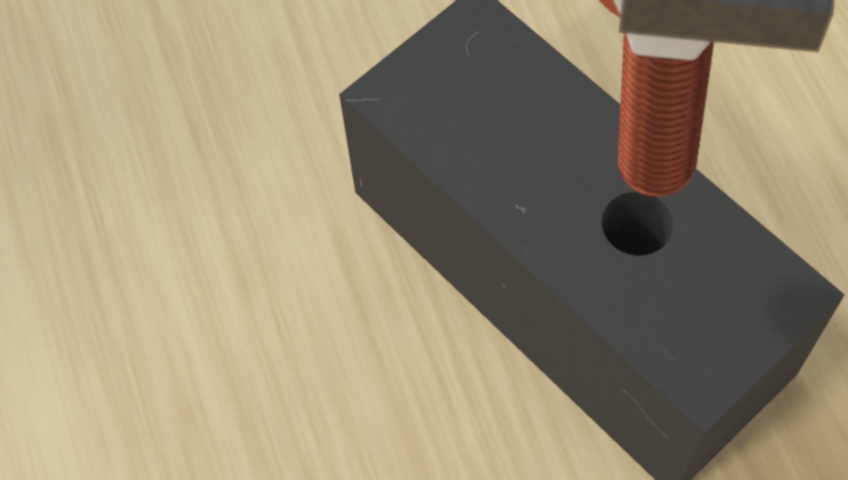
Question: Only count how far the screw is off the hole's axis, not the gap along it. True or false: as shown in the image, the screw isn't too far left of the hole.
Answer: True

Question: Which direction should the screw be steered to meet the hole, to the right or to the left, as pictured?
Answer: It should be steered to the left.

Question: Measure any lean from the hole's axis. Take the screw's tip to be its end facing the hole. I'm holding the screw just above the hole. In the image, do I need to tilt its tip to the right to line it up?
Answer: No

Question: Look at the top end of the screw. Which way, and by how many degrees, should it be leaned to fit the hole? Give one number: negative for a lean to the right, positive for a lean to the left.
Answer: -4°

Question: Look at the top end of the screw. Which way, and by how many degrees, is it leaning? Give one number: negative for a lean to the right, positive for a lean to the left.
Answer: +4°

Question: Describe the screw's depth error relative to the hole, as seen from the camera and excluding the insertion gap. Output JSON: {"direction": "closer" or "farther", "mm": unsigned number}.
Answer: {"direction": "closer", "mm": 3.4}

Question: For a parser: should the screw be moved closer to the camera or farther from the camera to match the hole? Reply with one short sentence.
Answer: It should be moved farther from the camera.
